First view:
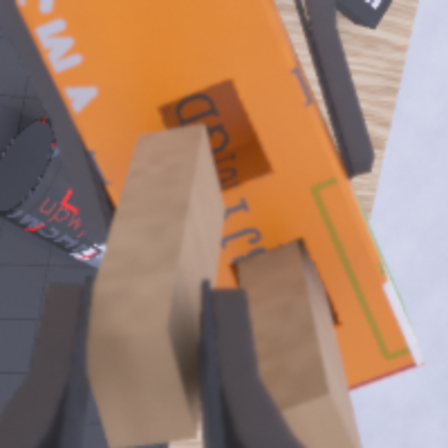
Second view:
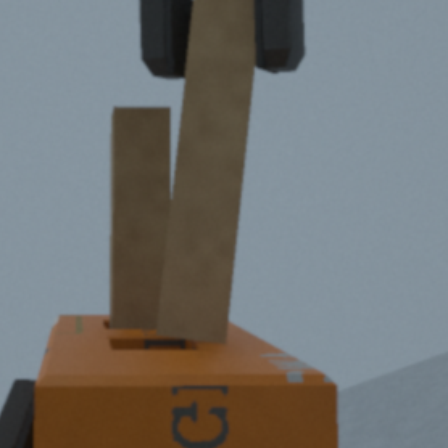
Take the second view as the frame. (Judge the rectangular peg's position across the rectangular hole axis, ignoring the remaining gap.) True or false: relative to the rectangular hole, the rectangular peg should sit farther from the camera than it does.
False

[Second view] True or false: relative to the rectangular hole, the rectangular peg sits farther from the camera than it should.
True

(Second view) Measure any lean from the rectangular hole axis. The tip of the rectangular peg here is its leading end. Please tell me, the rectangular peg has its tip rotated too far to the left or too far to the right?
Too far to the left.

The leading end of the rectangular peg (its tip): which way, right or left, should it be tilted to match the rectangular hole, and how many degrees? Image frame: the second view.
Right, 6°

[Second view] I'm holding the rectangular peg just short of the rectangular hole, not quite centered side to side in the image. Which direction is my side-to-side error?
Rightward.

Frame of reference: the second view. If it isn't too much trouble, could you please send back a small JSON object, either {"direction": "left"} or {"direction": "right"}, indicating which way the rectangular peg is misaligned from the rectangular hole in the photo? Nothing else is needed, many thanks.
{"direction": "right"}
